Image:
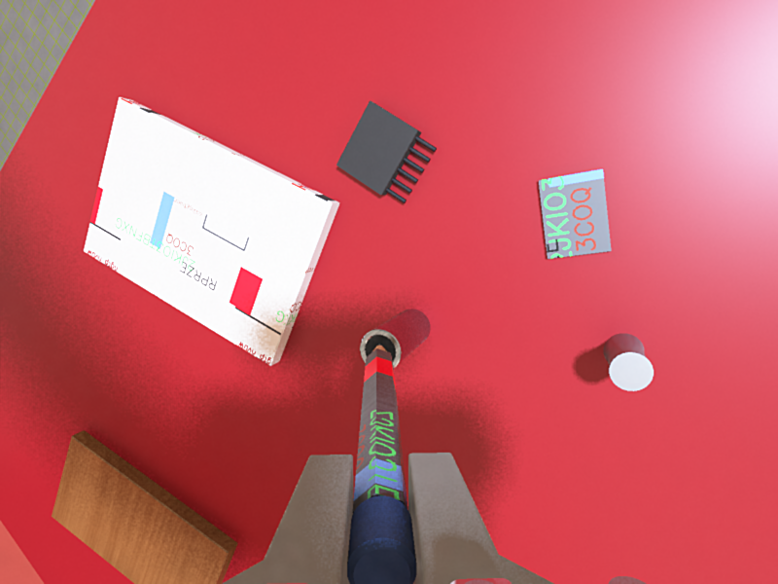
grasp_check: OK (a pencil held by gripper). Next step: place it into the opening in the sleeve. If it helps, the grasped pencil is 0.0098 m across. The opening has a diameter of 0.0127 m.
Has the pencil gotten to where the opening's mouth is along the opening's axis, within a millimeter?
Yes
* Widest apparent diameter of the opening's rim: 33 px
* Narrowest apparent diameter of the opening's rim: 29 px
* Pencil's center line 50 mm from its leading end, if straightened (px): [317, 389]
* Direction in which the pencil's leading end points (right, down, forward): [-0.03, -0.15, 0.99]
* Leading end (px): [379, 345]
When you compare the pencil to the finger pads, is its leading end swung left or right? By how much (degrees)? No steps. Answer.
0.0°
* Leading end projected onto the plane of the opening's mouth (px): [379, 345]
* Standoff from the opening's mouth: 0.3 mm
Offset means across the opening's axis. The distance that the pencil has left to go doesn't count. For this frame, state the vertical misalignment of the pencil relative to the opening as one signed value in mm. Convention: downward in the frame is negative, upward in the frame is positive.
+2.4 mm
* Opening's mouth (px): [379, 351]
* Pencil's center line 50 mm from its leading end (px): [380, 390]
